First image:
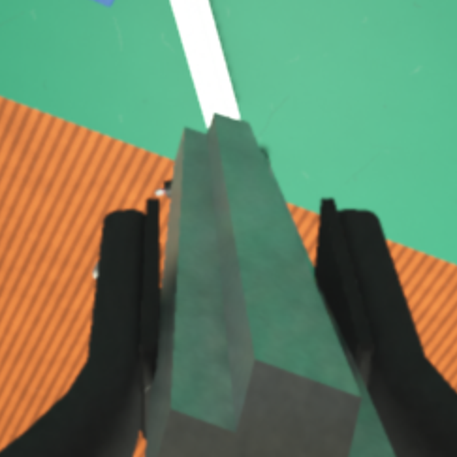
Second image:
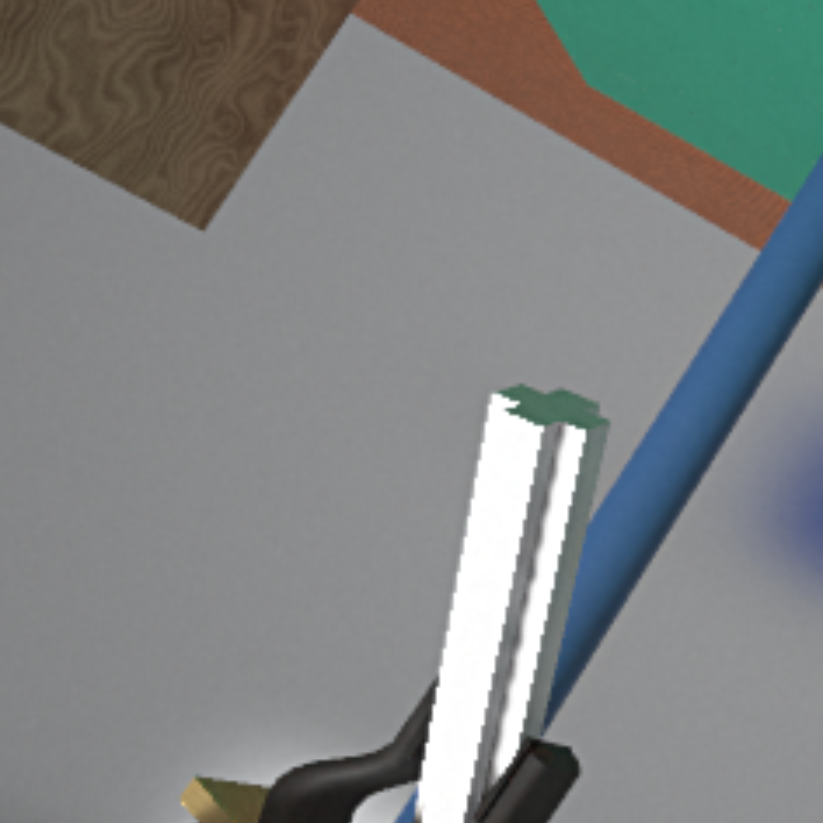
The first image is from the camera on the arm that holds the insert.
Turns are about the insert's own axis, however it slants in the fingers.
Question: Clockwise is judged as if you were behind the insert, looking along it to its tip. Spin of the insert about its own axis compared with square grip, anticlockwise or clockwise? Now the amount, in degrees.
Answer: 17° clockwise

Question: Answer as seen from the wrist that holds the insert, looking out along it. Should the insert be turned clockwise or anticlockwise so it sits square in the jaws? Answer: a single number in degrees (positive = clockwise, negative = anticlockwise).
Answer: -17

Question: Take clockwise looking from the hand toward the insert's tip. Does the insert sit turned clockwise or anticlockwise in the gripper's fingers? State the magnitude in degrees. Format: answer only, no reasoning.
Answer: 17° clockwise

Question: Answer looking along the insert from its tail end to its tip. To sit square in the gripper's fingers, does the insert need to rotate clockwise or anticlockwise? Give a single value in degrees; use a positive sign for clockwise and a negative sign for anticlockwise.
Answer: -17
